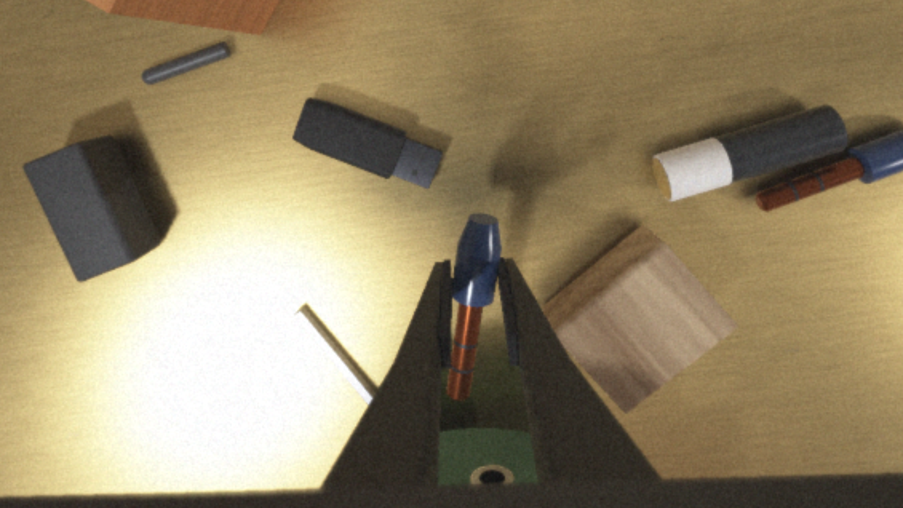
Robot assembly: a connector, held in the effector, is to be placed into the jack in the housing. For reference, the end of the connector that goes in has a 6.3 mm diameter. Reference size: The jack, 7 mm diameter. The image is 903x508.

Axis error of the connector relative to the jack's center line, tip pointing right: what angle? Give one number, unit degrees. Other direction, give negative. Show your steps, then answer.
Tip at x=457, y=395
50 mm back along its center line: x=482, y=223
If it were straight, that would be at x=445, y=213
The difference has a component of 36.8 px right
At about 3.98 px/mm, that's 36.8 / 3.98 = 9.2 mm
Its rear end leans asin(9.2 / 50) = 11° that way, so its tip points left
So: -11
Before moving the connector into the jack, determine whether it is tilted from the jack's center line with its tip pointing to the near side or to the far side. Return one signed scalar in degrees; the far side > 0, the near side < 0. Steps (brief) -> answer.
If it were straight, the connector would be seen about 62° from end-on
It's seen about 54° from end-on
Its rear end leans 62 - 54 = 8° to the near side, so its tip points to the far side
So: 8
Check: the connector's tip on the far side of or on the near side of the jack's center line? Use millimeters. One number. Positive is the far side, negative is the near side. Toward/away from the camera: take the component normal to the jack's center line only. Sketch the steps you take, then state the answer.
Tip at x=457, y=395, jack at x=492, y=478
Gap along the axis ≈ 21.7 mm
Pushed straight in, it lands at x=463, y=469
Its miss has a component of 9.7 px to the far side
Scale that way ≈ 2.3 px/mm
Offset = 9.7 / 2.3 = 4.2 mm
So: 4.2
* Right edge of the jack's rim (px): x=505, y=477
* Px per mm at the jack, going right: 3.8
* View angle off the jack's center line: 56°
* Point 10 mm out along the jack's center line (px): x=489, y=443
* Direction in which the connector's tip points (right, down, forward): [-0.11, 0.95, 0.29]
